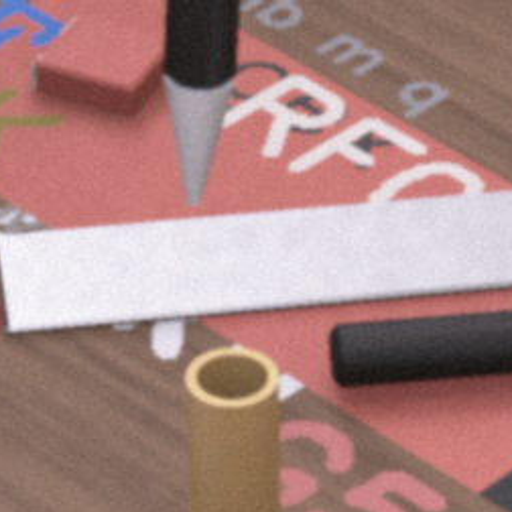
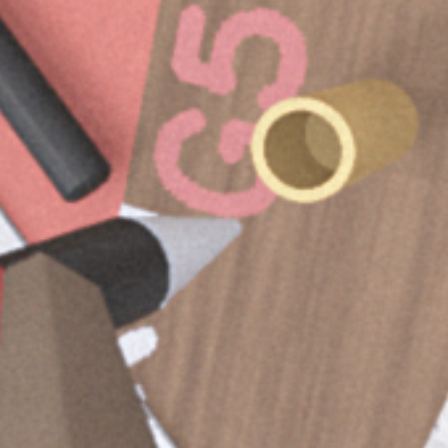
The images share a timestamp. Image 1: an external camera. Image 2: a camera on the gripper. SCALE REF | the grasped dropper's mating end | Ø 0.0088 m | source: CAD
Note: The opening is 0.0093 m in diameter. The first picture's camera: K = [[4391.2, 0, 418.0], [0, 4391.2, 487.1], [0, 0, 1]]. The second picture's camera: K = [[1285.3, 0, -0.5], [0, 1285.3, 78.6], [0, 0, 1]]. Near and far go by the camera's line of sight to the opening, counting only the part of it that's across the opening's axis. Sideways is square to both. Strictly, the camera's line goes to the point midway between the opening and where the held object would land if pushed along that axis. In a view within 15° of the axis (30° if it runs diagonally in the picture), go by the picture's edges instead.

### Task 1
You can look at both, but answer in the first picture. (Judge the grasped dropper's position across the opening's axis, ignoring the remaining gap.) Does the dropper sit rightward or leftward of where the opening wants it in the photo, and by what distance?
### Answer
Leftward, 4.3 mm
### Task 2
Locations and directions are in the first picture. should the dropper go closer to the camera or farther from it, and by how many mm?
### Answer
closer to the camera, 1.5 mm
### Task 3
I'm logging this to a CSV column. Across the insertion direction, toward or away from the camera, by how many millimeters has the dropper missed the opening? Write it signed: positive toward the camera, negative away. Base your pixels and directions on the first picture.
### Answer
-1.5
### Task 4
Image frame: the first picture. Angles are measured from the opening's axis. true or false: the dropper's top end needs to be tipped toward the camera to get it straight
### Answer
true
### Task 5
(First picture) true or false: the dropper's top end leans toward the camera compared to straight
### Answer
false
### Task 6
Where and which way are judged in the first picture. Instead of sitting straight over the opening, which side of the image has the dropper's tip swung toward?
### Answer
Left
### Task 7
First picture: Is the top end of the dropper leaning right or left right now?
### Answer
Right
